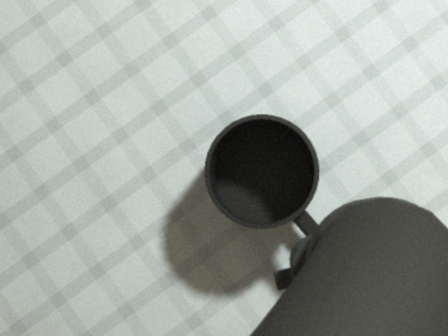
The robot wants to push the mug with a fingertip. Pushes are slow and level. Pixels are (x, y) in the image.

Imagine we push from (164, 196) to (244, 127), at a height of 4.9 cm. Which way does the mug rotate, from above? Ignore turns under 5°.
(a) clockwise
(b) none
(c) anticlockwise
a
